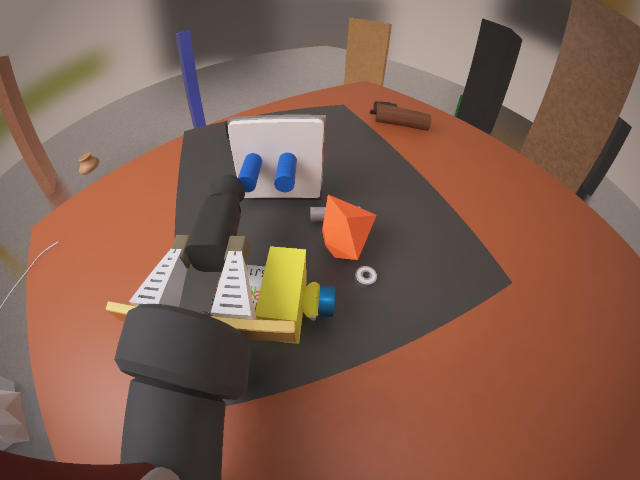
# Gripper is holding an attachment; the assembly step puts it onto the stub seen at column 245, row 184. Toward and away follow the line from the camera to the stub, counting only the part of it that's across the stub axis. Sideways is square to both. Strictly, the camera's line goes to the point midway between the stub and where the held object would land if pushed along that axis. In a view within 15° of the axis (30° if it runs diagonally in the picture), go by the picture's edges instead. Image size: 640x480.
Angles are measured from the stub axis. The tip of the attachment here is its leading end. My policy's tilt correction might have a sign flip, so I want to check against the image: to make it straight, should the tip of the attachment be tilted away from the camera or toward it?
The tip should be tilted toward the camera.
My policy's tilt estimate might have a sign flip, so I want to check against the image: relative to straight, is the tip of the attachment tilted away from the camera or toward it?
The tip is tilted away from the camera.
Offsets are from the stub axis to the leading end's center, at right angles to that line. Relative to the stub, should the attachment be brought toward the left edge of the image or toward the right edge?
It should be brought toward the right edge.
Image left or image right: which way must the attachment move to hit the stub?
Image right
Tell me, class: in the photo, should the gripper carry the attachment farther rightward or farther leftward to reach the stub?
It should carry it farther rightward.
